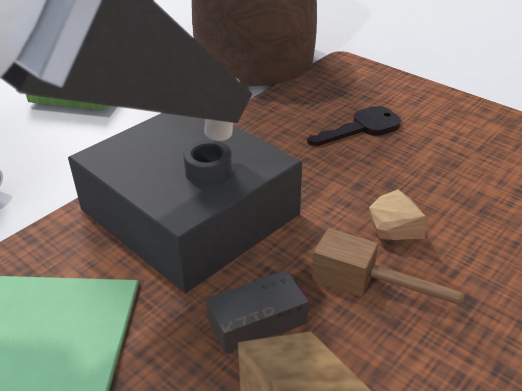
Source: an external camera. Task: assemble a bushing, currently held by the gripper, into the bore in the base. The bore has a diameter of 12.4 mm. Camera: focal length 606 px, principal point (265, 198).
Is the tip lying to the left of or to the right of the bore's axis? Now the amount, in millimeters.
right, 5.2 mm
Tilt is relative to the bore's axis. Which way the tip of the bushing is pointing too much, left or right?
It points too much to the left.
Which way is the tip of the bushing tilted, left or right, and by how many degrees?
Left, 6 degrees
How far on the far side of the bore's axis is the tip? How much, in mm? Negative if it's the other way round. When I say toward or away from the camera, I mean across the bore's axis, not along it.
+7.6
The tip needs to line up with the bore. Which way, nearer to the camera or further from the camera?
nearer
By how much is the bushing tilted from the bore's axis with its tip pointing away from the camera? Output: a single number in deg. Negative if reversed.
+8
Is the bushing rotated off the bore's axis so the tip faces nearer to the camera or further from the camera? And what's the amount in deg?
further, 8 degrees
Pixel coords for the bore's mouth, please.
(207, 152)
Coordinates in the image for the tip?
(218, 131)
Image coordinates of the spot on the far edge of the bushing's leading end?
(217, 122)
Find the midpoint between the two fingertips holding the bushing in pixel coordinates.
(226, 99)
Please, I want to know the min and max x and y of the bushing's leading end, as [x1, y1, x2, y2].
[204, 122, 232, 140]
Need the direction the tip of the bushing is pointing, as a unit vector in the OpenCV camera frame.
[-0.11, 0.69, 0.72]
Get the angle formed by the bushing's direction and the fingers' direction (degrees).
50 degrees
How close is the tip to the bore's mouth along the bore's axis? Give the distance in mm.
5.1 mm
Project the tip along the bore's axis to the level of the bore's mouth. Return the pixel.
(219, 141)
